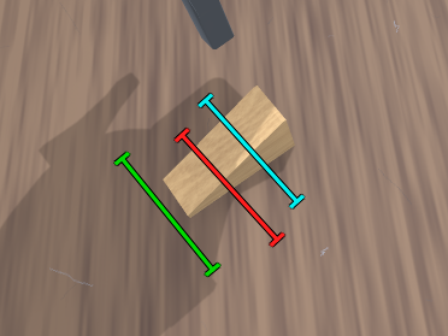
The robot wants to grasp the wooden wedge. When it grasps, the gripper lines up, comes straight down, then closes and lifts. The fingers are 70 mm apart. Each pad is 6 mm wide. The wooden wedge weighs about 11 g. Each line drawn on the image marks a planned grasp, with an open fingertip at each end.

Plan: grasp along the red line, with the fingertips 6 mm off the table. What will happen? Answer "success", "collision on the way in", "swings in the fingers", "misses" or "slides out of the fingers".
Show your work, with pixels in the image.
Open fingertips: (182, 135) and (277, 239)
Way in: clear.
The fingers overlap it by 6 mm from their tips.
Width at the pads: 23 mm
Once gripped, the pads press on it about 10° from head-on.
Weight: about 11 g
Center of mass: (240, 146), 16 mm horizontally from the middle of where it's gripped
The pads can hold that.
Answer: success
